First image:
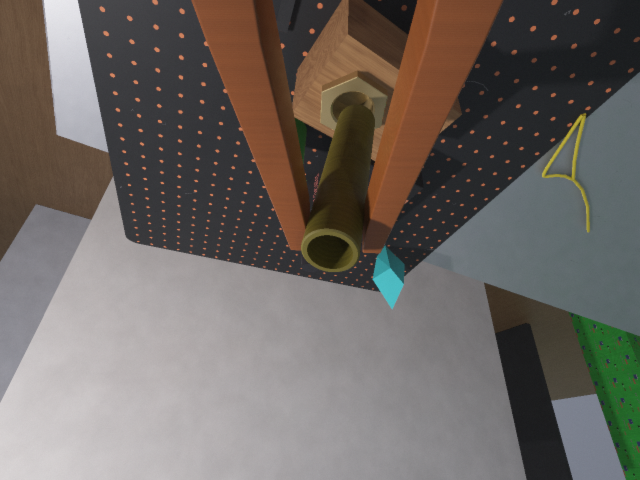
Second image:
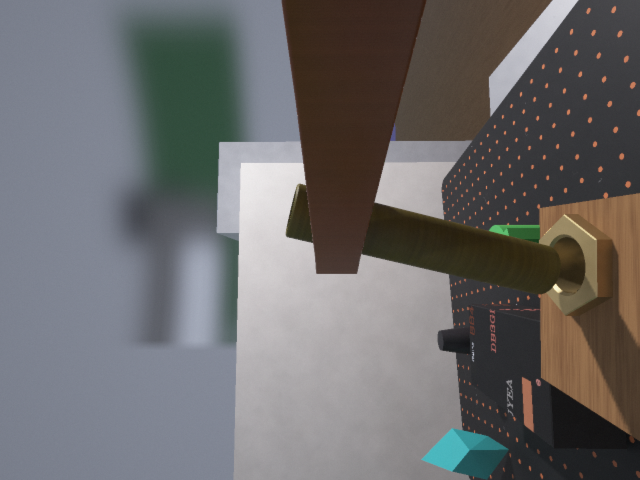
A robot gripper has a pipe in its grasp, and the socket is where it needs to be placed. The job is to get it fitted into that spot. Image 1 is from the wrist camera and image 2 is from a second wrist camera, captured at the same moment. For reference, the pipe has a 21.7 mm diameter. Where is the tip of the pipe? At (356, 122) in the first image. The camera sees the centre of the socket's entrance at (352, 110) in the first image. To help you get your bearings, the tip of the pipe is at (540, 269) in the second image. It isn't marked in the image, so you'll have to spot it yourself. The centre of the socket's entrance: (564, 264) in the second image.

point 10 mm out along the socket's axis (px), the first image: (352, 121)
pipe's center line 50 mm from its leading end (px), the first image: (347, 166)
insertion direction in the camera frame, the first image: [0.05, -0.83, 0.56]
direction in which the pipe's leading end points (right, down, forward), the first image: [0.16, -0.65, 0.74]
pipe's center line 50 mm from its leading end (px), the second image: (433, 244)
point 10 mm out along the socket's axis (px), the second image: (540, 264)
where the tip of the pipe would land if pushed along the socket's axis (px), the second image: (565, 269)
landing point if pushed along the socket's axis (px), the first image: (356, 110)
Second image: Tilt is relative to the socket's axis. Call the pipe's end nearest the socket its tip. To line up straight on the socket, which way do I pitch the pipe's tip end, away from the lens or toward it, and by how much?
Toward the lens, 9.8°
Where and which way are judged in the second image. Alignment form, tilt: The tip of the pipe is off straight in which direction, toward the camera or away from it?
The tip is off straight by 9.8° away from the camera.
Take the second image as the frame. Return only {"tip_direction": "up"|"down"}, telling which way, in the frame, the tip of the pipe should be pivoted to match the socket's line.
{"tip_direction": "up"}
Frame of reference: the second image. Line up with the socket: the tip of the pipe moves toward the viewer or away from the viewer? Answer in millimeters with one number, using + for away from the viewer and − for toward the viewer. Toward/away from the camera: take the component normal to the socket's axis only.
1
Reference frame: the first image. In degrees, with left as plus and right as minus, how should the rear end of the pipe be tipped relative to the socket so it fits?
-5.2°
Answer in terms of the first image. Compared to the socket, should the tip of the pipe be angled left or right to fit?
Left.
